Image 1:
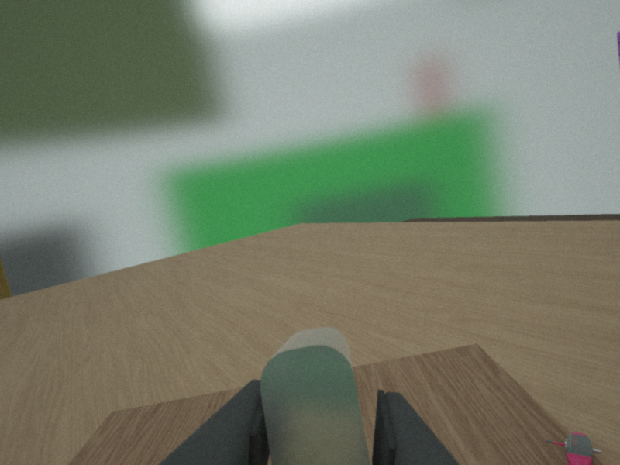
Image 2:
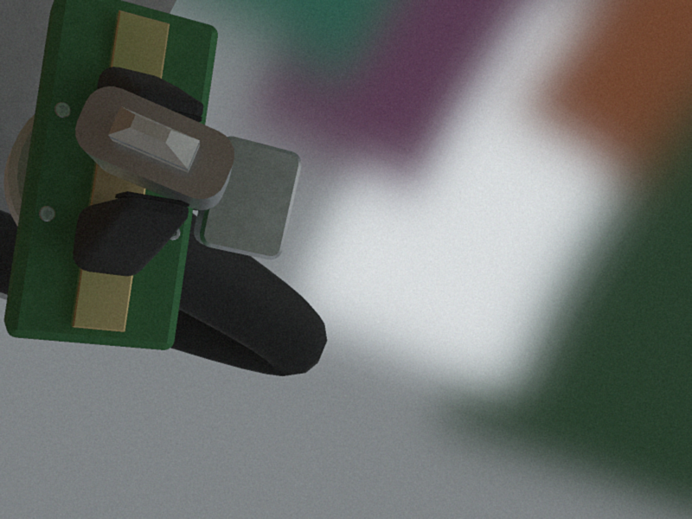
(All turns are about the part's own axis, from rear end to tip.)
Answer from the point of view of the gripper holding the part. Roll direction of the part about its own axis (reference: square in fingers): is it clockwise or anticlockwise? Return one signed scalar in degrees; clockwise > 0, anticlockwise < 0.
-14
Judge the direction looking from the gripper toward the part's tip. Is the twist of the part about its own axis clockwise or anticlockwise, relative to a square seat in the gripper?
Anticlockwise
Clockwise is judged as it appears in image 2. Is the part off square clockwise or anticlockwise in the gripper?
Clockwise
